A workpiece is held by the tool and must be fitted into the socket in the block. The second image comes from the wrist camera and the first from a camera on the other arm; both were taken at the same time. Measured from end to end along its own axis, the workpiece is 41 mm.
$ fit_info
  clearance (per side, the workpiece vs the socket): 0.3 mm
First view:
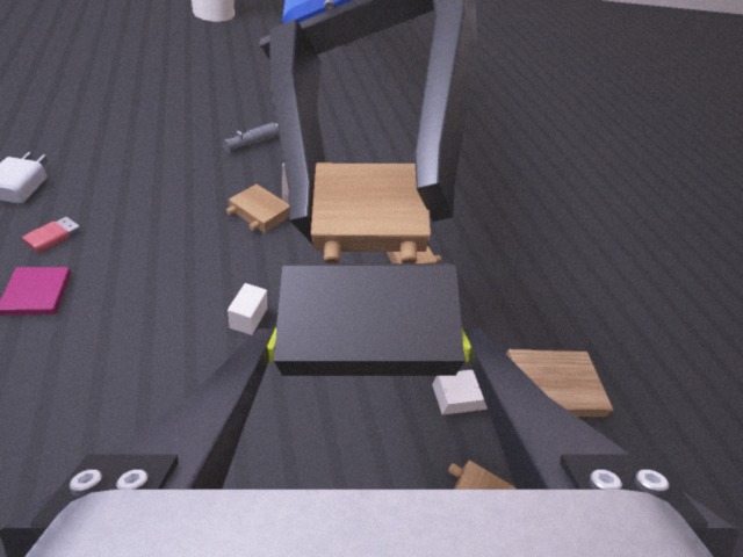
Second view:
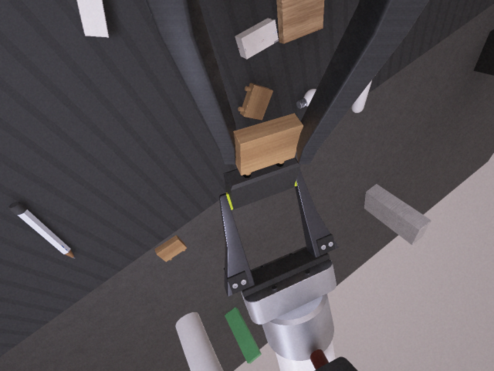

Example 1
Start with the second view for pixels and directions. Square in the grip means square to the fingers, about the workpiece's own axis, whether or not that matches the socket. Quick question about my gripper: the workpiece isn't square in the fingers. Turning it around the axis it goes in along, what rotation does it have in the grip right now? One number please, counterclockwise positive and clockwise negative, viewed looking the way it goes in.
22°
